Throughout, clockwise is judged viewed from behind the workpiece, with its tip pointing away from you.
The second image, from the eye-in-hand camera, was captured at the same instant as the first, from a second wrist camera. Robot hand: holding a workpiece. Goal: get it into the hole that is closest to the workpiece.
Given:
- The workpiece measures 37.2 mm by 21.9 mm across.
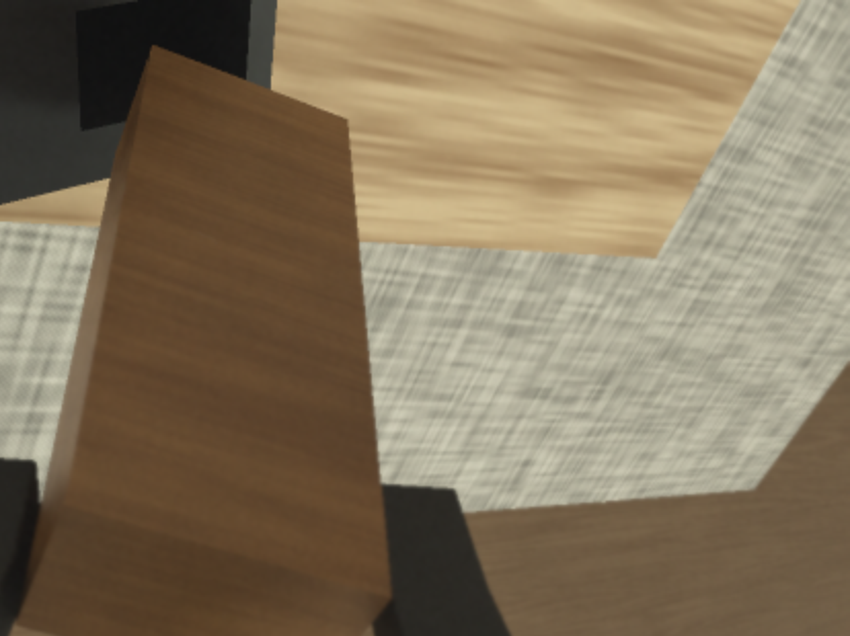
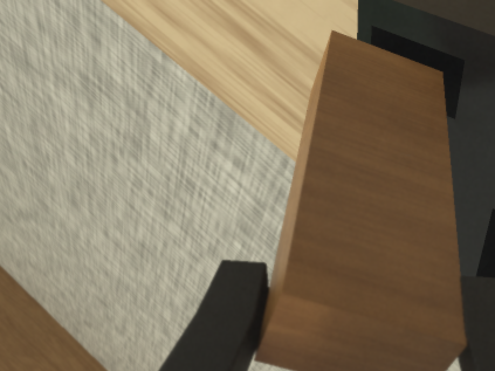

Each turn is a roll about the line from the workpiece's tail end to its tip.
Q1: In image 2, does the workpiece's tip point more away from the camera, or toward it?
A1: away
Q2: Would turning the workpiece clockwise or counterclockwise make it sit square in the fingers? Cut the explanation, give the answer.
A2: counterclockwise
